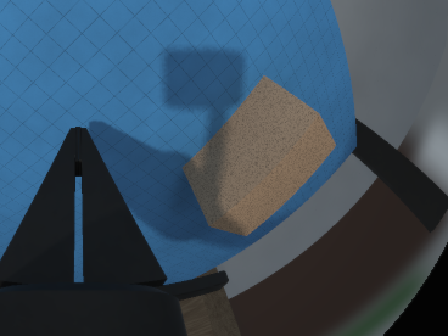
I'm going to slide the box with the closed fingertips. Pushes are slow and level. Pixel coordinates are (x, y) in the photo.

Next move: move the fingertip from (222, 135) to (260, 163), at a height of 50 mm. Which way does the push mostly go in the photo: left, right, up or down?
right

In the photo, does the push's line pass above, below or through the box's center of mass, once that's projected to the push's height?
Through it

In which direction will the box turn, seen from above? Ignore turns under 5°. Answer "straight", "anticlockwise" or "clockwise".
straight
